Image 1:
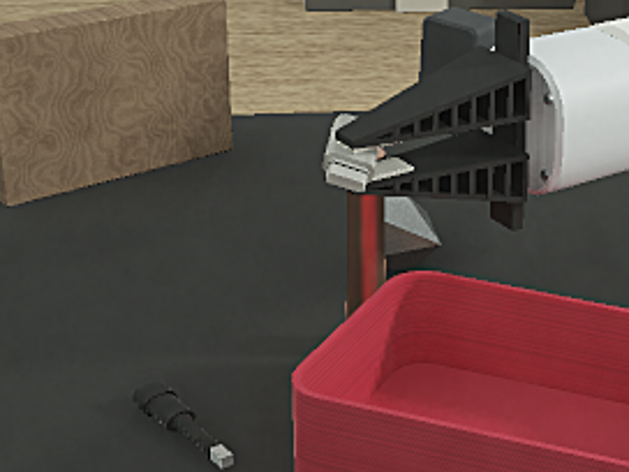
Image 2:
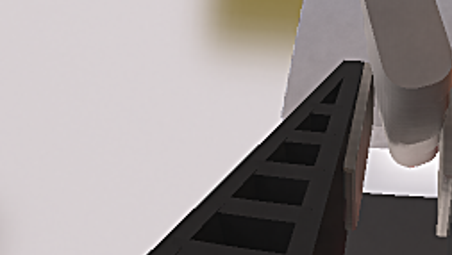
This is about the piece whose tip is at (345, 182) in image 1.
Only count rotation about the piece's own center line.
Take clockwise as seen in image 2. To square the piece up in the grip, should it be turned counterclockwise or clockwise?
clockwise
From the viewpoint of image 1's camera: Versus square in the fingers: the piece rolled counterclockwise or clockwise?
clockwise
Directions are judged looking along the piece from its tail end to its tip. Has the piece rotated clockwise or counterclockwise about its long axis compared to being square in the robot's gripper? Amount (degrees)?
counterclockwise, 19°
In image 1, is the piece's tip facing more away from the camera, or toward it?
toward
